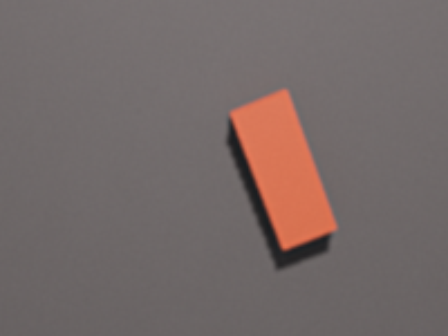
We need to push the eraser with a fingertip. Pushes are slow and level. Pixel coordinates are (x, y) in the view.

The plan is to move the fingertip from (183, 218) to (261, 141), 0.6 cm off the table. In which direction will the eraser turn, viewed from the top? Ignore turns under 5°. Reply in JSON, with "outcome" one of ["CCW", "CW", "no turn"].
{"outcome": "CW"}
